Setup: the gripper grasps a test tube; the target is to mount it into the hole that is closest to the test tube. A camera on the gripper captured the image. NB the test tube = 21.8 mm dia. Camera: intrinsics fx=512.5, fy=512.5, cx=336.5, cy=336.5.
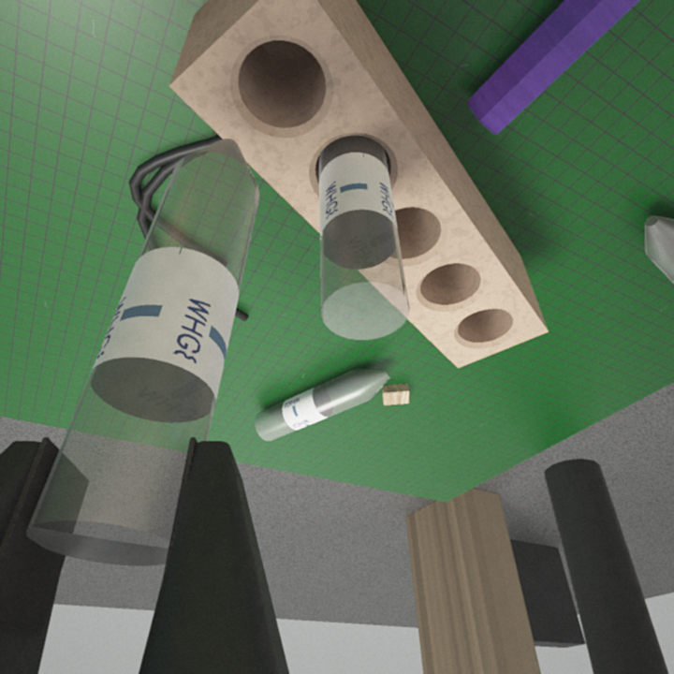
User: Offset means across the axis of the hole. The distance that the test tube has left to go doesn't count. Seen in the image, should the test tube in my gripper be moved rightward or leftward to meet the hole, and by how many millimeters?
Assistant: Rightward, 12.2 mm

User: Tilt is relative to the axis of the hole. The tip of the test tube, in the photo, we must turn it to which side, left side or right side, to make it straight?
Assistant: left

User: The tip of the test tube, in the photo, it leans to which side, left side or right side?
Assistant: right

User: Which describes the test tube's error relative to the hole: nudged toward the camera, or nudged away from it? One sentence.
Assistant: It's nudged away from the camera.

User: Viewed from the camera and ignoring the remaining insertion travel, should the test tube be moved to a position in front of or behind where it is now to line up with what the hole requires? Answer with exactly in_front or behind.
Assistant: in_front

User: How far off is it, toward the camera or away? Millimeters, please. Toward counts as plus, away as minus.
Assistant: -12.9 mm
